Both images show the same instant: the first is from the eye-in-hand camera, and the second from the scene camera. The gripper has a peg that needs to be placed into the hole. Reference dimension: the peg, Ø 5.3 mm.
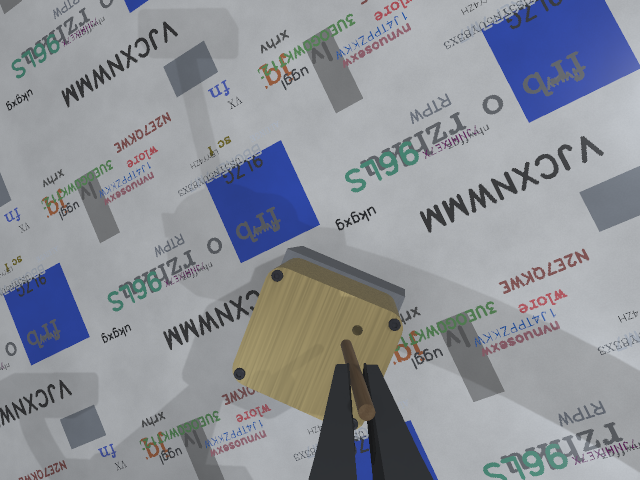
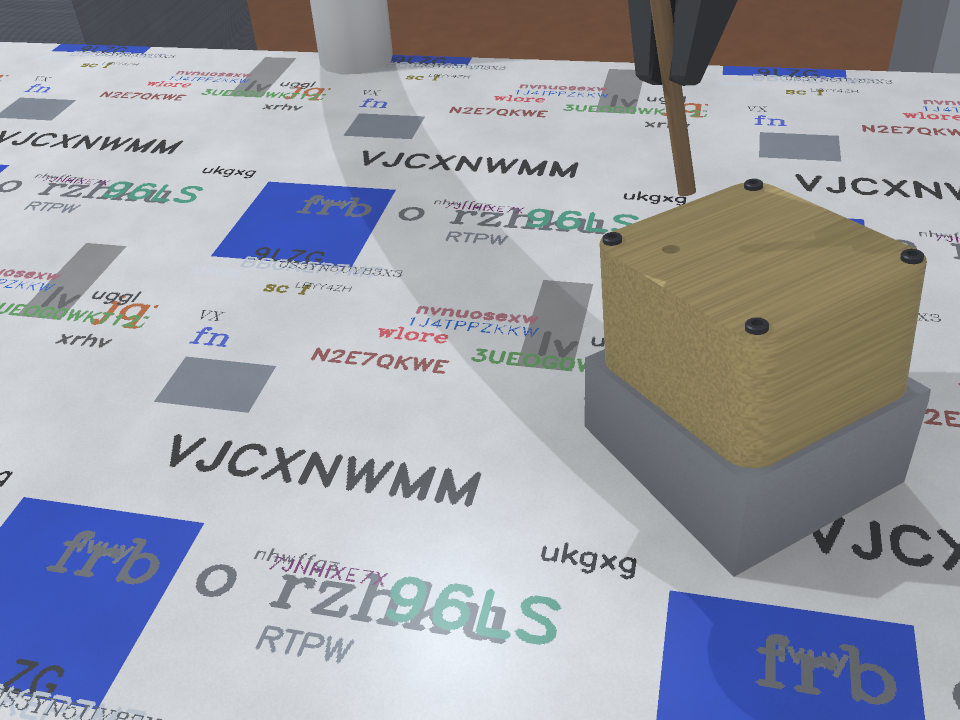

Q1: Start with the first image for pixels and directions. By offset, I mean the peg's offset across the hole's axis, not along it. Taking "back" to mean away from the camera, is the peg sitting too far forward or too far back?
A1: too far back
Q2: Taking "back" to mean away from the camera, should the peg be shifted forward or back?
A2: forward
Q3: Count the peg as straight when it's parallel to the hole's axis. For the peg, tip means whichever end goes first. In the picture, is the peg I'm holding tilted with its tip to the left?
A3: Yes
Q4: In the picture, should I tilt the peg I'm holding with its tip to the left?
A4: No
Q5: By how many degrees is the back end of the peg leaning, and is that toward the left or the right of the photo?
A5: 9°, toward the right.
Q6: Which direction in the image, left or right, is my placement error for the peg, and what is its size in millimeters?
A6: Left, 4.7 mm
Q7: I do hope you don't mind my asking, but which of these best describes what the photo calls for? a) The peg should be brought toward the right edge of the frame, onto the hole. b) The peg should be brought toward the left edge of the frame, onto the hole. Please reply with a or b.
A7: a
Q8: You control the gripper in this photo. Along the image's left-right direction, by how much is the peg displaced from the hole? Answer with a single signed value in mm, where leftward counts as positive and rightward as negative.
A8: +4.7 mm
